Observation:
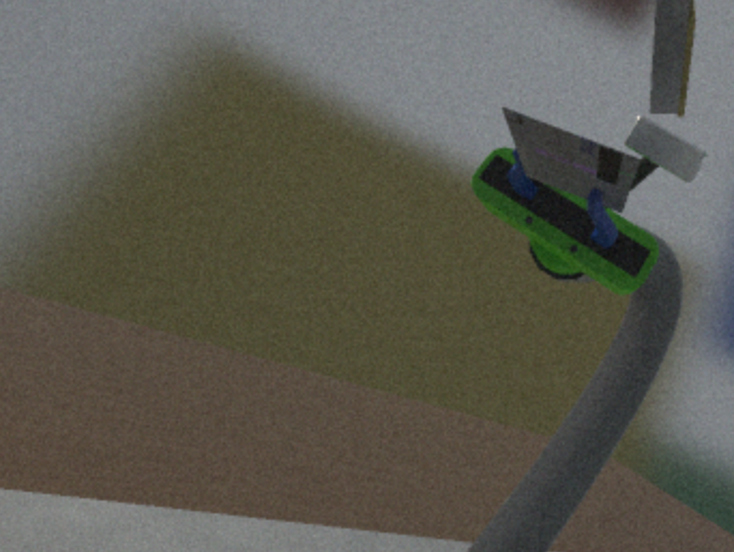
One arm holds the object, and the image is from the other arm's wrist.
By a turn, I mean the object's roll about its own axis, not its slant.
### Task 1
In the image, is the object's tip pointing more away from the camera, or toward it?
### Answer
toward

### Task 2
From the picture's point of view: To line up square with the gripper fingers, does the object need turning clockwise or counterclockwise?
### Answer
clockwise

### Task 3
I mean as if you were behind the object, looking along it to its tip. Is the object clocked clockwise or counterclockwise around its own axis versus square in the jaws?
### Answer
clockwise
